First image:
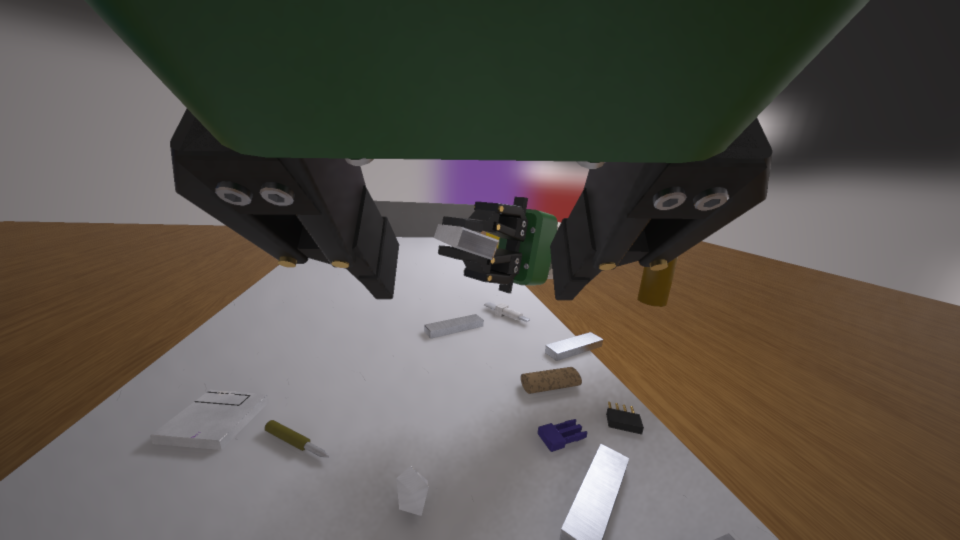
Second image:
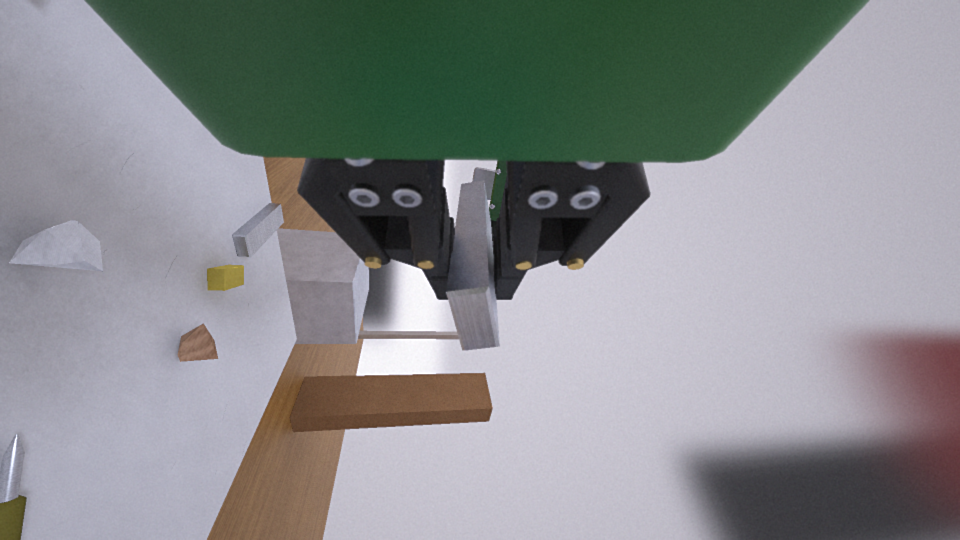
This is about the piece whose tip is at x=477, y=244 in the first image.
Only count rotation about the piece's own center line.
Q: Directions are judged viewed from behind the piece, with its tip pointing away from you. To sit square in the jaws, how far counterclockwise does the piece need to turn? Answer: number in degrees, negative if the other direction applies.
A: -10
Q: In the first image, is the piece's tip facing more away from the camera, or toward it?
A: Toward
